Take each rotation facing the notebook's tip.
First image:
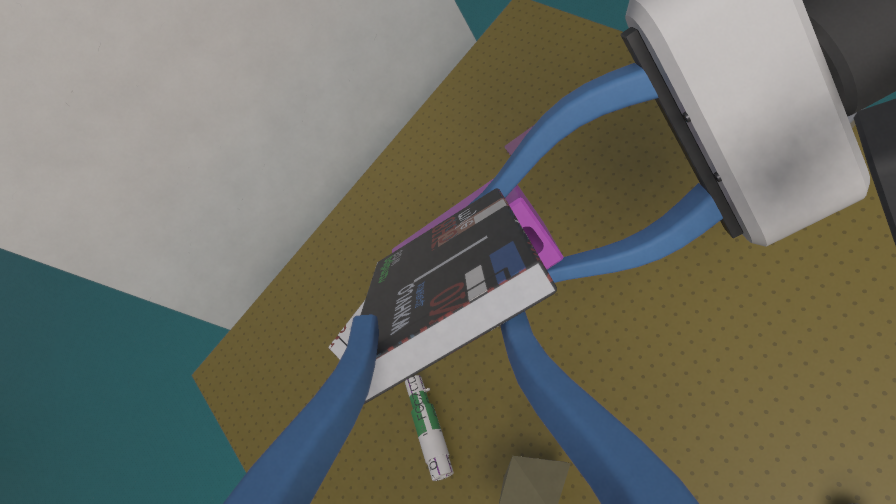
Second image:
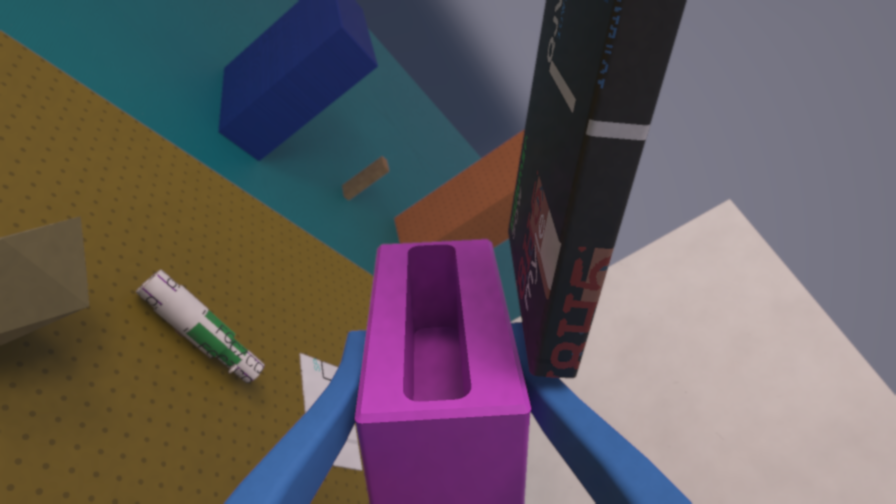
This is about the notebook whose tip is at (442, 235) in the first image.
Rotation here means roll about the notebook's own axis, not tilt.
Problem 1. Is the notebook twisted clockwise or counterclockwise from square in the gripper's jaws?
Clockwise
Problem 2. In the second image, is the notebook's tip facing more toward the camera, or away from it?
Away
